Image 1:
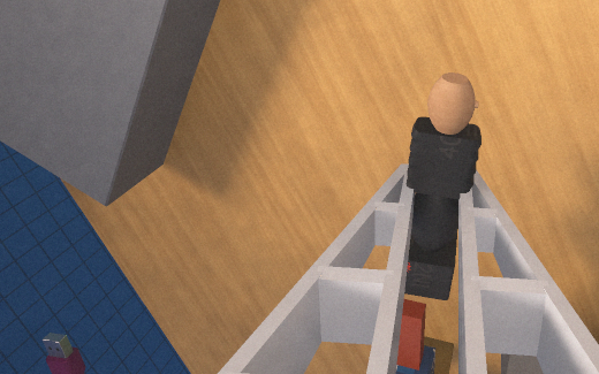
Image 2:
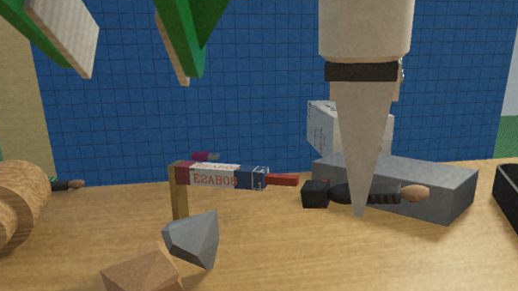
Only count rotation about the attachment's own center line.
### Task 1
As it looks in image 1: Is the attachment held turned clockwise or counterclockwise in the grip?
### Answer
Clockwise

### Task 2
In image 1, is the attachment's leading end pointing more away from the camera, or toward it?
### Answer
Away

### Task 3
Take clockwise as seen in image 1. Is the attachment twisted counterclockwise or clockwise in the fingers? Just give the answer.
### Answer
Clockwise

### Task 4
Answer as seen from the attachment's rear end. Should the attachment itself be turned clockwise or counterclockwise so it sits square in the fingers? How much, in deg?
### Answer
3.3° counterclockwise
